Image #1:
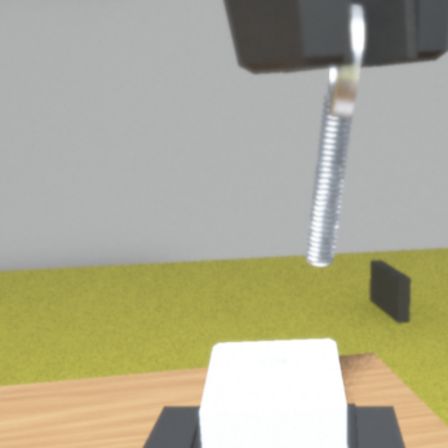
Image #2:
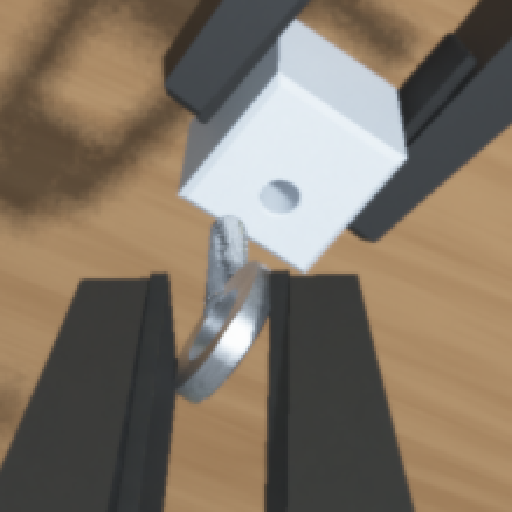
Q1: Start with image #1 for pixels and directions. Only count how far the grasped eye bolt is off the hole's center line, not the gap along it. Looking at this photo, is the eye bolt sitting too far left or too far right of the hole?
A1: It's sitting too far right.
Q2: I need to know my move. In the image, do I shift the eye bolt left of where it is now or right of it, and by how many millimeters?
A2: Left of it, 8.9 mm
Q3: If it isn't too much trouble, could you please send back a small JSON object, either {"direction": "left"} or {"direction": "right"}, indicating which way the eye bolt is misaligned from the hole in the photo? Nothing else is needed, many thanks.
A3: {"direction": "right"}
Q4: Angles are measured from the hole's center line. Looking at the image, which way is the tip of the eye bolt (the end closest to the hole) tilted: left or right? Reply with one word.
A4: left
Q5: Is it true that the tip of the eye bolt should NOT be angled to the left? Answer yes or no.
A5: yes
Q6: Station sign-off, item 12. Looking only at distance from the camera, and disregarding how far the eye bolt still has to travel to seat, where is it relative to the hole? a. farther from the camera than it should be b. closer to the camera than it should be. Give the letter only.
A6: b
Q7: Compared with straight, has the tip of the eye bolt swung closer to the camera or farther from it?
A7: farther
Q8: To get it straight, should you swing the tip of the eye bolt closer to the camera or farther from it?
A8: closer
